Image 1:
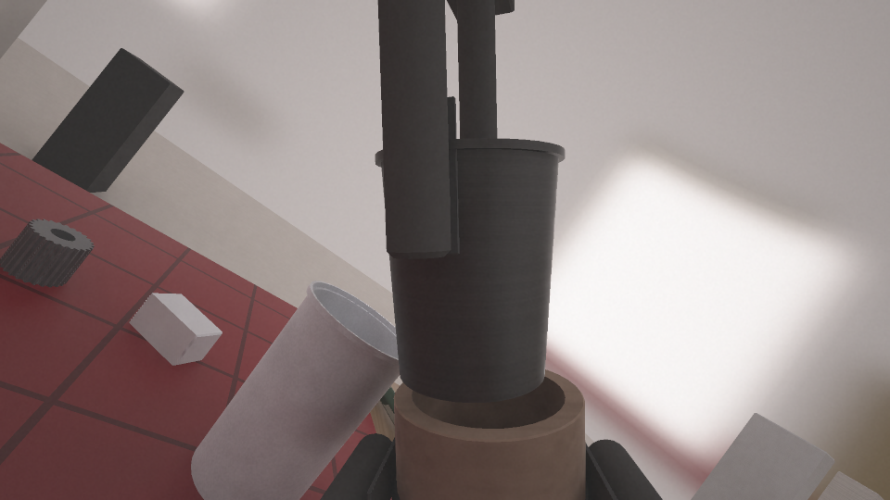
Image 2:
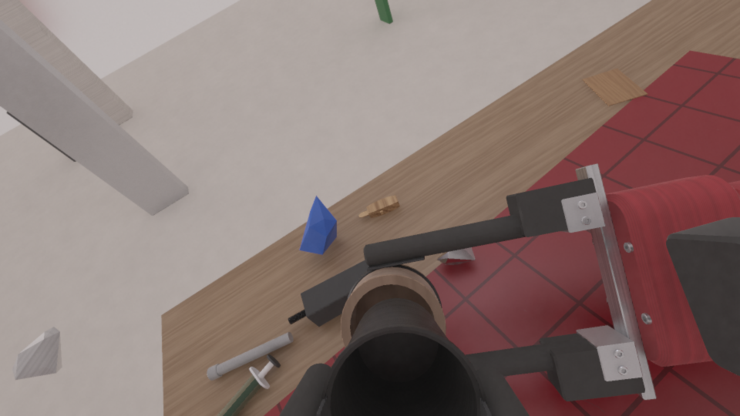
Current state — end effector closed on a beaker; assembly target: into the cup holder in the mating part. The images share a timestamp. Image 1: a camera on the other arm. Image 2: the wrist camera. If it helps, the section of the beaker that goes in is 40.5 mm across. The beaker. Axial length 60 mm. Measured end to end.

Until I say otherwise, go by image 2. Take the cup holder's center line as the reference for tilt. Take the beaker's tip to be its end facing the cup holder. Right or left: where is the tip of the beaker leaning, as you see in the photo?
left
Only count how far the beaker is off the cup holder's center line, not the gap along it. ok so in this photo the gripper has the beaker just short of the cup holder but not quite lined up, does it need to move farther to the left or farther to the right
farther to the left
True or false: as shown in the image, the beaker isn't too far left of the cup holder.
True
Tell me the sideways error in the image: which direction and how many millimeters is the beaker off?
Right, 2.8 mm
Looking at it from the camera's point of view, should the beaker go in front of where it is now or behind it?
front
